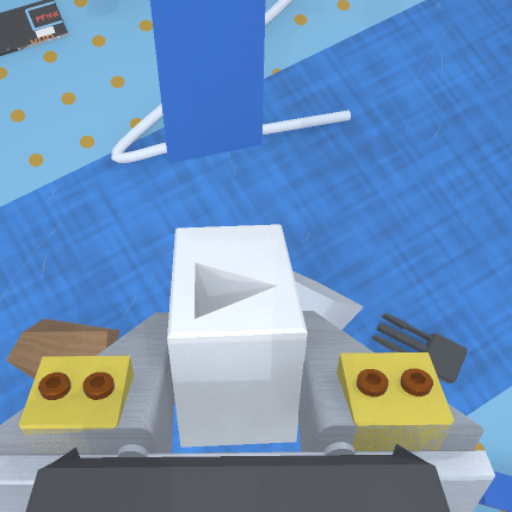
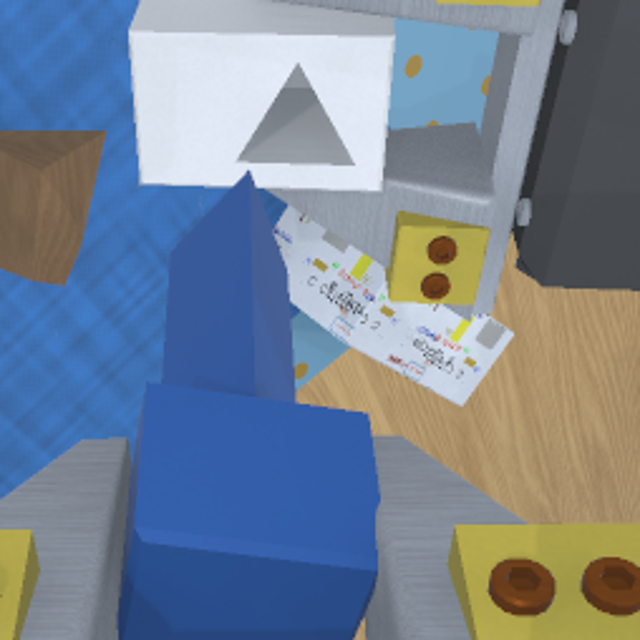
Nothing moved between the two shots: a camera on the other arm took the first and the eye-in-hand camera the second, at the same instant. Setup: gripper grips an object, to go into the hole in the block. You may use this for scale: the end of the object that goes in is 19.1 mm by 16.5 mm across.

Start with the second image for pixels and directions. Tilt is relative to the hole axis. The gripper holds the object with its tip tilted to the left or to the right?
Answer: The tip is tilted to the left.

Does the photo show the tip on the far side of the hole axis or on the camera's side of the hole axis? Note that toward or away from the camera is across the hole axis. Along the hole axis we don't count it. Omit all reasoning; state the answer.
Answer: Far side

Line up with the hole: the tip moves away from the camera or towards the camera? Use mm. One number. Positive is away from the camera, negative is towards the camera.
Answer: -3.0

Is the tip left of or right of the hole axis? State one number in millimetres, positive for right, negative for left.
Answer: -7.6

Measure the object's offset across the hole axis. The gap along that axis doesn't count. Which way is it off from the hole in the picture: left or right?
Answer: Left

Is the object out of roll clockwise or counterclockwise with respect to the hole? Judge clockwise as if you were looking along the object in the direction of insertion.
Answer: Clockwise

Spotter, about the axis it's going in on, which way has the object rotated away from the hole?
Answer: Clockwise
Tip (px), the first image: (206, 141)
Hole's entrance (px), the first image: (222, 287)
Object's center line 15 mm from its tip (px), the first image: (202, 62)
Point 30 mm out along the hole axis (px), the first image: (218, 157)
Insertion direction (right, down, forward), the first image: [0.02, 0.77, 0.63]
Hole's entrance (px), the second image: (296, 131)
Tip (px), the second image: (235, 231)
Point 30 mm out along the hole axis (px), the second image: (286, 221)
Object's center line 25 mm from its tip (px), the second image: (236, 327)
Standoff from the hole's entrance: 30.1 mm
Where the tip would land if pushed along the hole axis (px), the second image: (251, 141)
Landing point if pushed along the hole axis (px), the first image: (212, 268)
